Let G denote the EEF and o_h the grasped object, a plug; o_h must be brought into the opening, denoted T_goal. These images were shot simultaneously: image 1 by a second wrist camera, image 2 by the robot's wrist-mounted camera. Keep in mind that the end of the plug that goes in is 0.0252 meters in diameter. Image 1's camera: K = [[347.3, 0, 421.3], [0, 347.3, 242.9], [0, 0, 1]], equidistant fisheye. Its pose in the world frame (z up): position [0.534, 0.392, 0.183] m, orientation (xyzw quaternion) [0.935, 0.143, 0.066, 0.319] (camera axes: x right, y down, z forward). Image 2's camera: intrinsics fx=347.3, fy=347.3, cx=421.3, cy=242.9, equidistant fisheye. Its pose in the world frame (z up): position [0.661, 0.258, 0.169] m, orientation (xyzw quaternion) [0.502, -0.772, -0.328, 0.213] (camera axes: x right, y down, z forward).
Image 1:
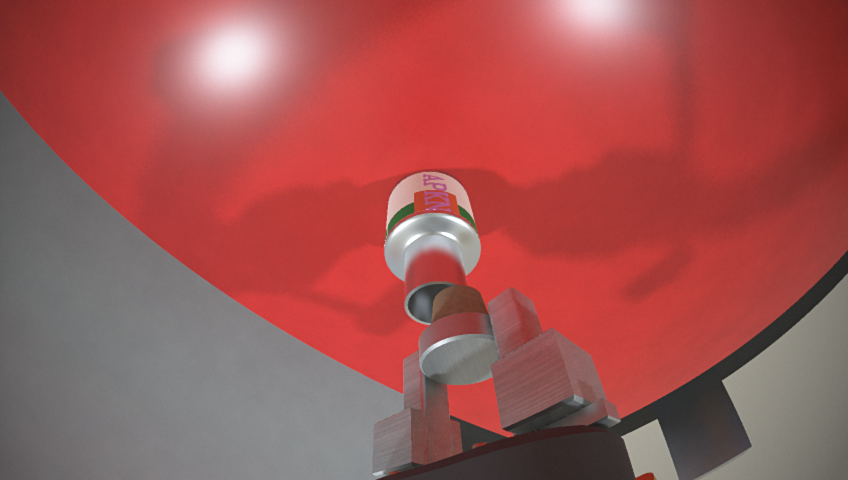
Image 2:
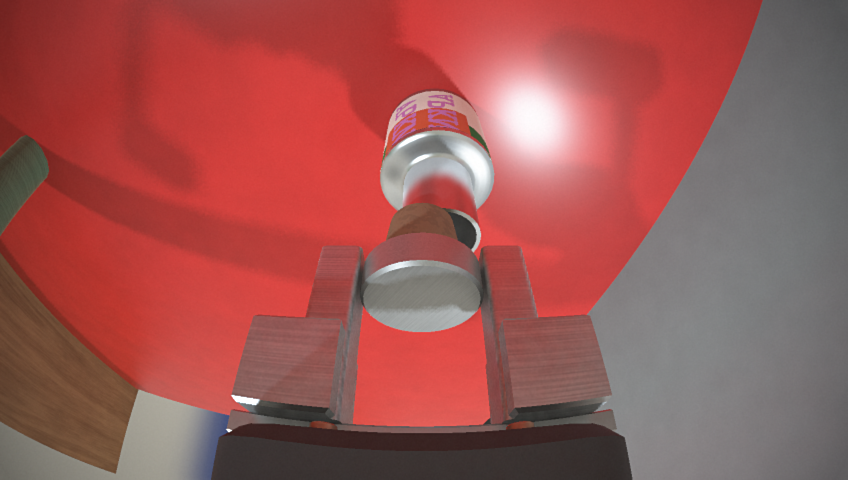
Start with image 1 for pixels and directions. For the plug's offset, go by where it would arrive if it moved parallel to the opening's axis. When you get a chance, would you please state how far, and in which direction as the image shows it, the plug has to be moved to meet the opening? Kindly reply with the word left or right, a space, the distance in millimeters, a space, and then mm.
left 8.9 mm
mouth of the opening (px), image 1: [437, 304]
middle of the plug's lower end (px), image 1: [457, 302]
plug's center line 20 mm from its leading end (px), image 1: [463, 339]
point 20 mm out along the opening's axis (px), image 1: [440, 342]
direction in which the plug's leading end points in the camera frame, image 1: [-0.03, -0.61, 0.79]
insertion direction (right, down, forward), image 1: [-0.03, -0.61, 0.79]
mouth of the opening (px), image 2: [440, 238]
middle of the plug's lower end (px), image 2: [421, 227]
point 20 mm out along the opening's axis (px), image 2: [443, 283]
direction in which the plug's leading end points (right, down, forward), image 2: [0.00, -0.72, 0.69]
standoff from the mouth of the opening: 0.2 mm
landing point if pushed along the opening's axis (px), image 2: [421, 226]
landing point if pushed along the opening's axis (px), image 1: [457, 302]
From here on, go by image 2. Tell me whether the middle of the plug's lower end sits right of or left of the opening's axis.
left
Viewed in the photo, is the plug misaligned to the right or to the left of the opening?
Left
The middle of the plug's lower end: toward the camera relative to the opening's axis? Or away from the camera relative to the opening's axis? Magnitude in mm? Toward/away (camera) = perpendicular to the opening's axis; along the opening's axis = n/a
6.1 mm toward
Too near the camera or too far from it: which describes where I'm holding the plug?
Too near the camera.
